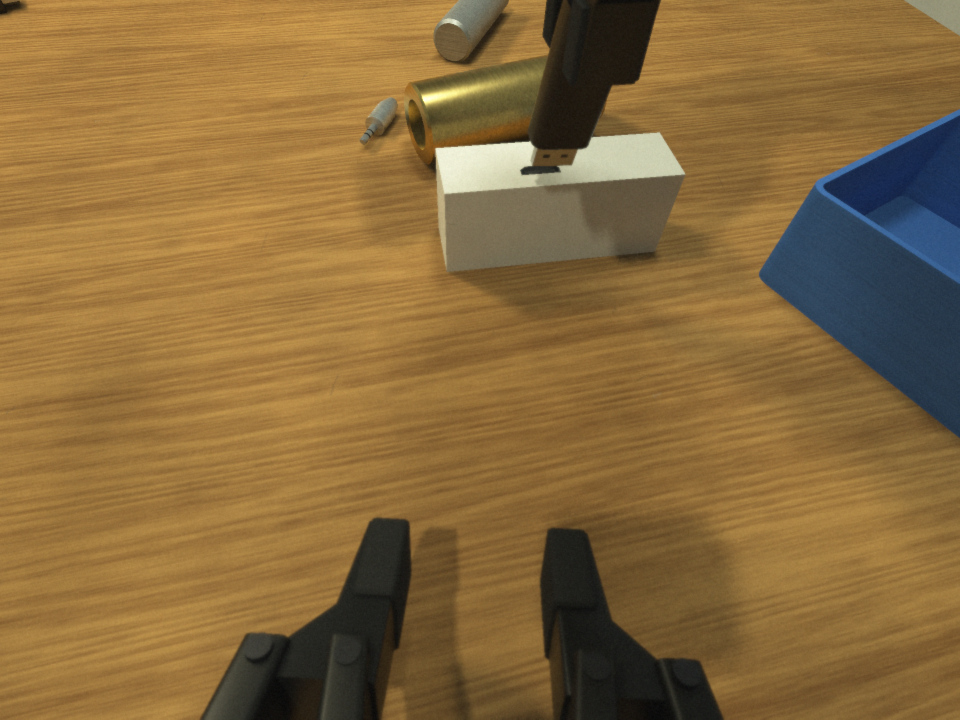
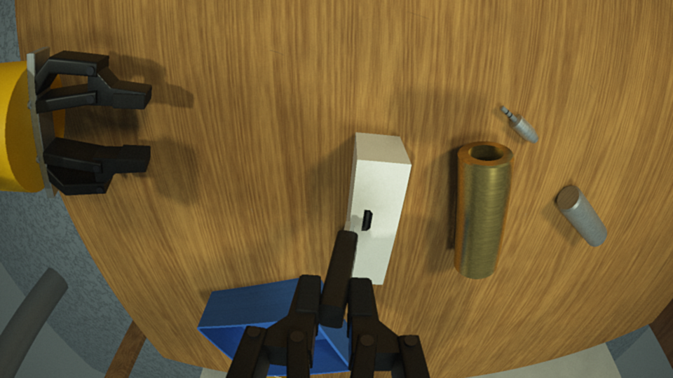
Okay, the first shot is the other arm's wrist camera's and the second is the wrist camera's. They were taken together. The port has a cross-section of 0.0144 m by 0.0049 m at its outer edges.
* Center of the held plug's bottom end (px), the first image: x=550, y=161
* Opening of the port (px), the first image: x=540, y=169
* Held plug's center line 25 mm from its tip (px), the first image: x=572, y=94
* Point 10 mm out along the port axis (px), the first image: x=543, y=144
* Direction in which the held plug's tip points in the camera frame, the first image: [-0.15, 0.47, 0.87]
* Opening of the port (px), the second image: x=367, y=220
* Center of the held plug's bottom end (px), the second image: x=349, y=231
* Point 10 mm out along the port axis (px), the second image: x=368, y=232
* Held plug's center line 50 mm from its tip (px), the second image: x=330, y=316
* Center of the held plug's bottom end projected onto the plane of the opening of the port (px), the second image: x=349, y=219
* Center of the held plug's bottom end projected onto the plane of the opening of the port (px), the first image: x=546, y=185

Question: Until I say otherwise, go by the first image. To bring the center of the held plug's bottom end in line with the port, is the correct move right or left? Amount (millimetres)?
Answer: Left, 3.1 mm

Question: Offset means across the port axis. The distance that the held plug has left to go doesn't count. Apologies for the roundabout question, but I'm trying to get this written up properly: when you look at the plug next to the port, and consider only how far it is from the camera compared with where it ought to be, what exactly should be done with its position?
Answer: Move it farther from the camera

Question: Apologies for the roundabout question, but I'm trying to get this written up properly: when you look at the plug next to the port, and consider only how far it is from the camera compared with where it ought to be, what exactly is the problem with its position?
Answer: It's too close to the camera

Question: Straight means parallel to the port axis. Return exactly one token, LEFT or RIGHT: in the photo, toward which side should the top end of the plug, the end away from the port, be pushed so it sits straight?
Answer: LEFT

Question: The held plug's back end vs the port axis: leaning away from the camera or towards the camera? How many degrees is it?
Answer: Towards, 6 deg

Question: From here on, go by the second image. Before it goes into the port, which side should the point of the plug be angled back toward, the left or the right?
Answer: It should be angled back toward the left.

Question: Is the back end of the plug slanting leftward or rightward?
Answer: It slants leftward.

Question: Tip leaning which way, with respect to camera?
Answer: Toward the camera.

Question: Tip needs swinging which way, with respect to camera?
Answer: Away from the camera.
